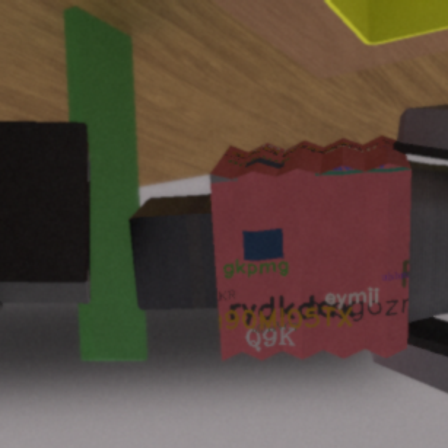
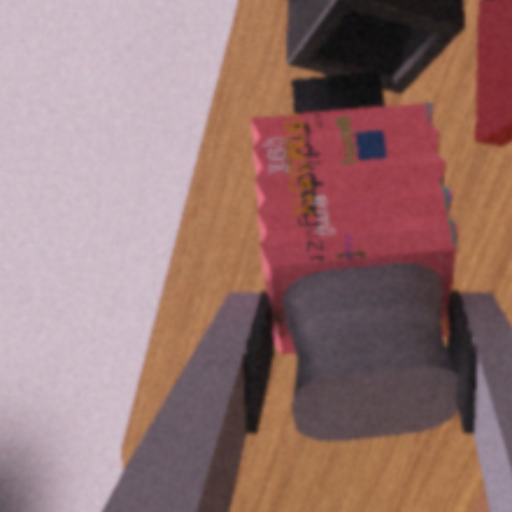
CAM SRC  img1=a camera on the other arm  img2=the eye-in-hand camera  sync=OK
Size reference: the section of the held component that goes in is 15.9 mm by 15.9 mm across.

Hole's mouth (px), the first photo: (89, 220)
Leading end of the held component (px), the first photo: (142, 252)
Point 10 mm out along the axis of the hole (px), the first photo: (149, 220)
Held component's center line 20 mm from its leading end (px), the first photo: (257, 247)
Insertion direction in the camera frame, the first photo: [-1.00, 0.00, -0.06]
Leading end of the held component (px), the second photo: (336, 105)
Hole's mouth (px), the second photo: (373, 48)
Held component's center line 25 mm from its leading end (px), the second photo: (350, 211)
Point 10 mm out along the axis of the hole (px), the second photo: (373, 95)
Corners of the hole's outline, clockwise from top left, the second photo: (351, 12), (433, 36), (392, 80), (314, 59)
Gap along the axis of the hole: 9.0 mm
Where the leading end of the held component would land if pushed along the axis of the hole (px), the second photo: (337, 63)
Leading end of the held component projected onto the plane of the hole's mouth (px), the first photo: (90, 252)

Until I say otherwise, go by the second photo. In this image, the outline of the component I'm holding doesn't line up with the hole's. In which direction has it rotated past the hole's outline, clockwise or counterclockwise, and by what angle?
Counterclockwise, 25°.

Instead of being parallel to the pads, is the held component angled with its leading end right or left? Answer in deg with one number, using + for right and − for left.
-6

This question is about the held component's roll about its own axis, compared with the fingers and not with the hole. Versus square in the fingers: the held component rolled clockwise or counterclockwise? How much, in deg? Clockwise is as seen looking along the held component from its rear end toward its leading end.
1° counterclockwise

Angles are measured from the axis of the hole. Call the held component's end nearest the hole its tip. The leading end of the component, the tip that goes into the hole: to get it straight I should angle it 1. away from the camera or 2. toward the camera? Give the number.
2

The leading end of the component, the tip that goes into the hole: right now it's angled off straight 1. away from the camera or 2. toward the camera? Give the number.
1

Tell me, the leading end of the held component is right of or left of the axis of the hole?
Left

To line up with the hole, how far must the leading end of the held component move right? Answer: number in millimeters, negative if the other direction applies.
+6.6

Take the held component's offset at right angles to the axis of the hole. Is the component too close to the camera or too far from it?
Too far
